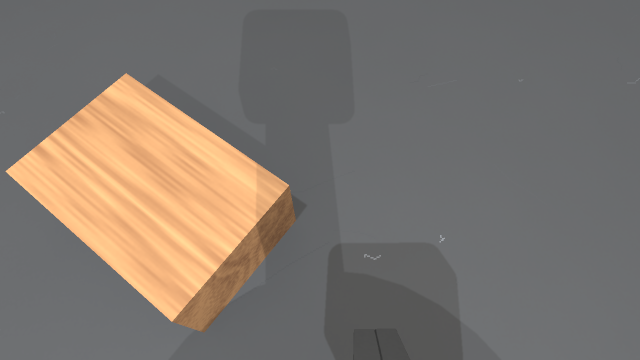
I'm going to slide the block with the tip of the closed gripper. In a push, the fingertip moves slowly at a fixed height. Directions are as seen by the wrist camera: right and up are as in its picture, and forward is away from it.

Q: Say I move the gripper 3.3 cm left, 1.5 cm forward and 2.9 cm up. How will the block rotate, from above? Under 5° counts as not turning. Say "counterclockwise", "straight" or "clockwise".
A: counterclockwise
